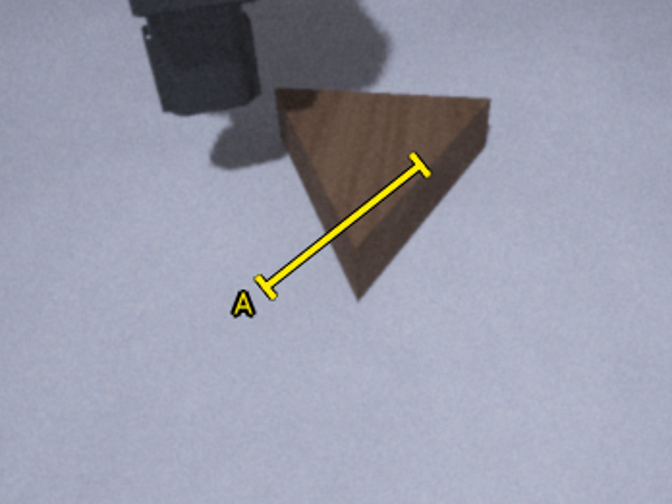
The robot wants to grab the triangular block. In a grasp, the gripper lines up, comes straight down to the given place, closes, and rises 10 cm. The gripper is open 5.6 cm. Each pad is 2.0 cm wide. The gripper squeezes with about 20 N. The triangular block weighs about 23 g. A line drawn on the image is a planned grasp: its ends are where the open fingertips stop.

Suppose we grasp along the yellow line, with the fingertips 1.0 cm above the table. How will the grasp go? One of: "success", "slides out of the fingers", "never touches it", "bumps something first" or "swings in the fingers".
bumps something first
